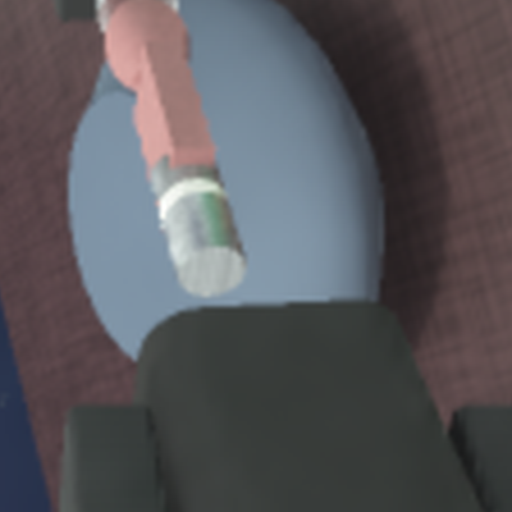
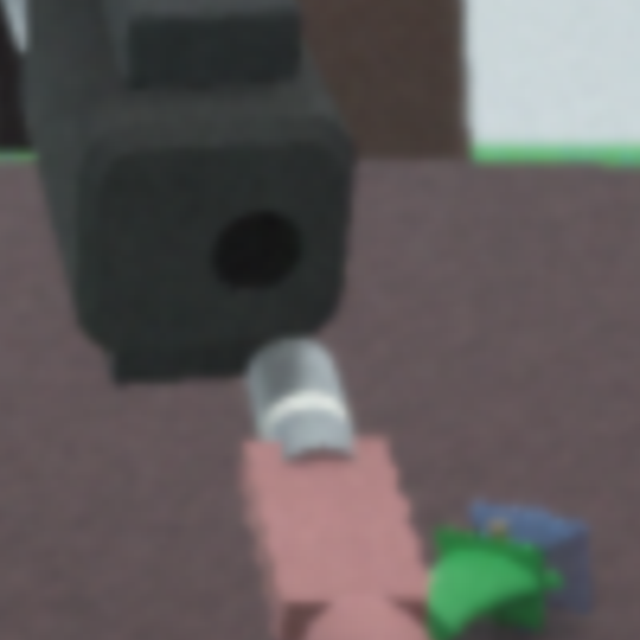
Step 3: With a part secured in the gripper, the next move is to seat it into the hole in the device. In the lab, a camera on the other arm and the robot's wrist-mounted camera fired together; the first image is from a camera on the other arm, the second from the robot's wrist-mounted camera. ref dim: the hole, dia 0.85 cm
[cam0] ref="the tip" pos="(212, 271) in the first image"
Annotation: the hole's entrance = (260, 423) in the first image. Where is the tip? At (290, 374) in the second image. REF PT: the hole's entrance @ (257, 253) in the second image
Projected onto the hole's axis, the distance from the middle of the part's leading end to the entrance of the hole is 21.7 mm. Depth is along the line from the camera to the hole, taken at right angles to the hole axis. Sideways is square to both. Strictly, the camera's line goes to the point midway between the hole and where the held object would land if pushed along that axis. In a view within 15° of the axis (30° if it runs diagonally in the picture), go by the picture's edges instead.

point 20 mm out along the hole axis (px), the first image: (217, 292)
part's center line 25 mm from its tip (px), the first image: (170, 127)
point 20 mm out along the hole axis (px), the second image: (301, 367)
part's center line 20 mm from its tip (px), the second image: (325, 509)
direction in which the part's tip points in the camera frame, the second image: [-0.05, -0.63, 0.78]
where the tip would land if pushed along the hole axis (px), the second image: (243, 251)
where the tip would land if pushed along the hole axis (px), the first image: (258, 413)
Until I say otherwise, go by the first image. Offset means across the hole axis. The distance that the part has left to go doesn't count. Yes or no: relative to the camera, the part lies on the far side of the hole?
No
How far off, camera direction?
1.5 mm too close to the camera.
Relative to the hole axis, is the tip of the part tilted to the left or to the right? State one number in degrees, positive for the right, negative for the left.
-1
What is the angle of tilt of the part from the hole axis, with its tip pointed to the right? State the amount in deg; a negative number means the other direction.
-1
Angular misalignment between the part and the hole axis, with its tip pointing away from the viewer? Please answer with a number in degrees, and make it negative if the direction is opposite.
3
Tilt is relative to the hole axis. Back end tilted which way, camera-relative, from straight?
Toward the camera.
